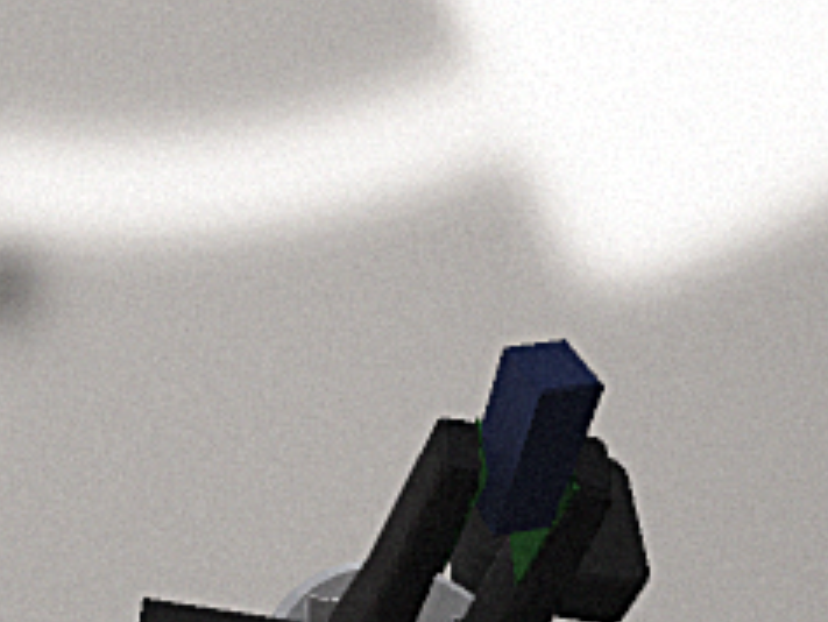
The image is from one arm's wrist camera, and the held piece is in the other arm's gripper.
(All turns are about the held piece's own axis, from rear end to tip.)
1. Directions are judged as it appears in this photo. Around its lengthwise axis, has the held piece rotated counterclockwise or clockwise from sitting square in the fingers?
Counterclockwise
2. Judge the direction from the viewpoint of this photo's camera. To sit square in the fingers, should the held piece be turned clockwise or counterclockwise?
Clockwise
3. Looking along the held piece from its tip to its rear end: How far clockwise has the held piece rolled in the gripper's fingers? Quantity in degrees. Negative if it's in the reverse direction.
-19.6
